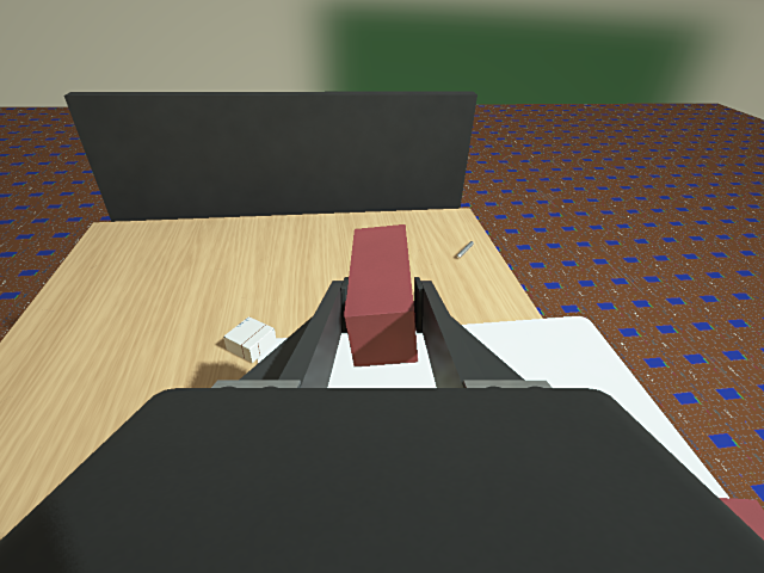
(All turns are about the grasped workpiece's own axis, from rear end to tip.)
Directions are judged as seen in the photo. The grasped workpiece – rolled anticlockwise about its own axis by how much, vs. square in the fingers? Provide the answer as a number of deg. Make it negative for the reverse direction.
6.0
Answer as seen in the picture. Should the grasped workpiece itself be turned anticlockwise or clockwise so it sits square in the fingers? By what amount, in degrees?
Clockwise, 6.0°
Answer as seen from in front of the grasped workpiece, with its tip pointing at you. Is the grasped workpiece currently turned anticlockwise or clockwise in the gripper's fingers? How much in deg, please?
Clockwise, 6.0°
